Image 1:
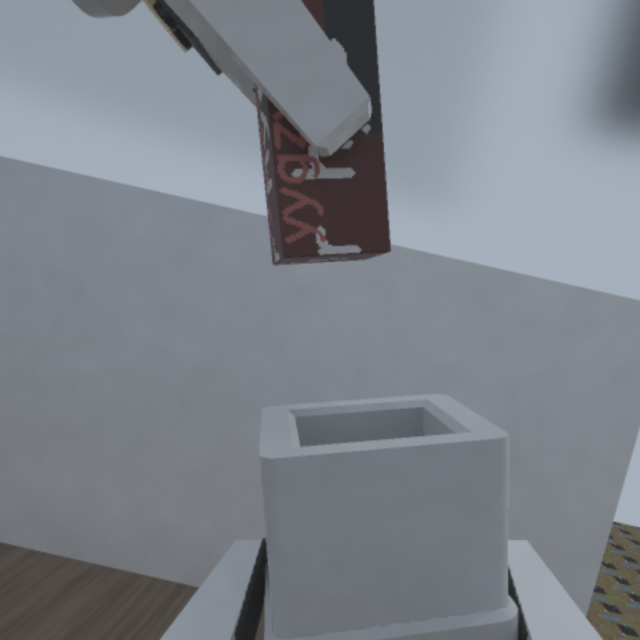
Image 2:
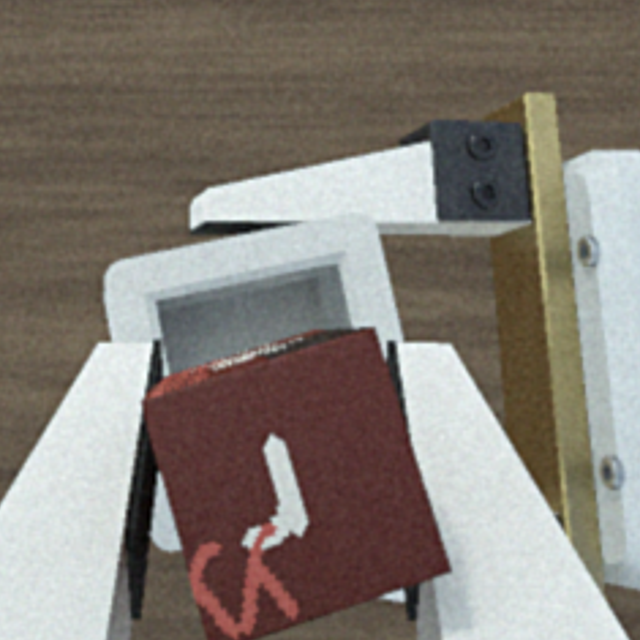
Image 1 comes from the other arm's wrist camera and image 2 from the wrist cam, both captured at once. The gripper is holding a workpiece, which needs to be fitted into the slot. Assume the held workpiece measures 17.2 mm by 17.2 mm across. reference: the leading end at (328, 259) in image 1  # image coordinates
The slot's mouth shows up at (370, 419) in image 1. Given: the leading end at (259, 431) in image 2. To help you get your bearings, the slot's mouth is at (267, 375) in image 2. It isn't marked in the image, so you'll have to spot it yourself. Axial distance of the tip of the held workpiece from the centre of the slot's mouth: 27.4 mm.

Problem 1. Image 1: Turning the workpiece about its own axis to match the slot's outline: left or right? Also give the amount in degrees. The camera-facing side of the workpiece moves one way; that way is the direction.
5 degrees left
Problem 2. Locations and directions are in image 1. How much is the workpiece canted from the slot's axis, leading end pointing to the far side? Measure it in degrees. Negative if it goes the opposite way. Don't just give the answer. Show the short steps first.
Leading end at (328, 259)
30 mm back along its center line: (311, 68)
If it were straight, that would be at (317, 66)
The difference has a component of 1.6 px to the far side
At about 2.22 px/mm, that's 1.6 / 2.22 = 0.7 mm
Its rear end leans asin(0.7 / 30) = 1° that way, so its leading end points to the near side
=> -1
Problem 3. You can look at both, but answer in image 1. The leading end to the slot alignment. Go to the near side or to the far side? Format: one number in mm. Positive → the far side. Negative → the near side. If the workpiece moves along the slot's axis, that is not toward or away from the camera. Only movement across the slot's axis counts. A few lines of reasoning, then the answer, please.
Leading end at (328, 259), slot at (370, 419)
Gap along the axis ≈ 27.4 mm
Pushed straight in, it lands at (337, 417)
Its miss has a component of 4.4 px to the far side
Scale that way ≈ 1.27 px/mm
Offset = 4.4 / 1.27 = 3.5 mm
=> -3.5
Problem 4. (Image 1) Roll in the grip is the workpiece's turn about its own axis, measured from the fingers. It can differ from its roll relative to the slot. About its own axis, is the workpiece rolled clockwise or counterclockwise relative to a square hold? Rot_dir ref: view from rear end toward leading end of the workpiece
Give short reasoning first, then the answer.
Across its leading end, its midline runs from (277, 262) to (377, 256)
Square in the fingers, that would run from (278, 263) to (379, 255)
So it's rolled about 17° counterclockwise
=> counterclockwise
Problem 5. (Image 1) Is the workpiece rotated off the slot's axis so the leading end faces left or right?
right
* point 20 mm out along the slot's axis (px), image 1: (364, 302)
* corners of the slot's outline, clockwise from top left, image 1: (294, 410), (422, 400), (462, 430), (300, 444)
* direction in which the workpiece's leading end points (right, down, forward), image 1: [0.07, 0.98, 0.17]
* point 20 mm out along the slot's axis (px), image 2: (281, 374)
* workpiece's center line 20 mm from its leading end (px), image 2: (270, 448)
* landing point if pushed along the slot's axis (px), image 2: (244, 423)
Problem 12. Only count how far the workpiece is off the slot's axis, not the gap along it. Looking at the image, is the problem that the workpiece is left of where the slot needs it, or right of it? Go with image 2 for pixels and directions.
It's left of it.
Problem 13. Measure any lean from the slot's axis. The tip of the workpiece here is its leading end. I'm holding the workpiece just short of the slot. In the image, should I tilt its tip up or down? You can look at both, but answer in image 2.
Down
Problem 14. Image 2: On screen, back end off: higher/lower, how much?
Lower, 2°
